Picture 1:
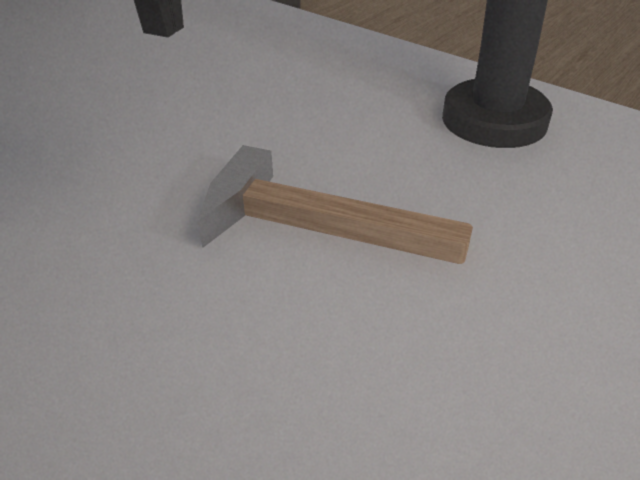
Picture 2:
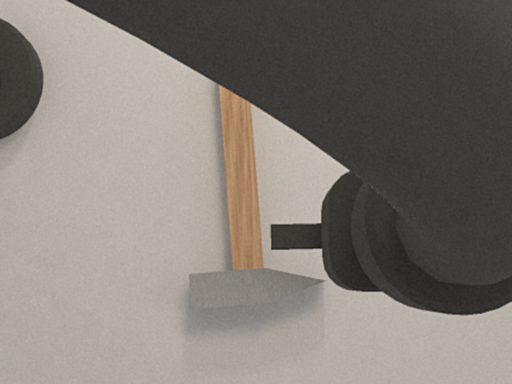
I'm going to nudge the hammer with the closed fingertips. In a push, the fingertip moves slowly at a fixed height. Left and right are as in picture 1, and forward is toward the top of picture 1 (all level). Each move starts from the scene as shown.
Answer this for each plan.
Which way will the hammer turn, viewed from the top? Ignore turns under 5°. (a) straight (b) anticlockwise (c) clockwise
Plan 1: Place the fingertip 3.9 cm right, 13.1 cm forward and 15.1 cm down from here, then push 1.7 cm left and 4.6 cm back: a
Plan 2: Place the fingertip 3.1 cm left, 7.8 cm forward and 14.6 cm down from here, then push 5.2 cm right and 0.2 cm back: a
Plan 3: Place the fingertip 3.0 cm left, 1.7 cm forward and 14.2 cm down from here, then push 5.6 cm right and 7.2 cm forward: b
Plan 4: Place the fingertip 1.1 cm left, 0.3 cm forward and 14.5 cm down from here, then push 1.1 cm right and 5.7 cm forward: c
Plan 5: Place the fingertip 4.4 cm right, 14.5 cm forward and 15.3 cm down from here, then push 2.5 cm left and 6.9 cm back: a
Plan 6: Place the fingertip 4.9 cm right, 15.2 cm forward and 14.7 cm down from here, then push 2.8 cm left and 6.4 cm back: a
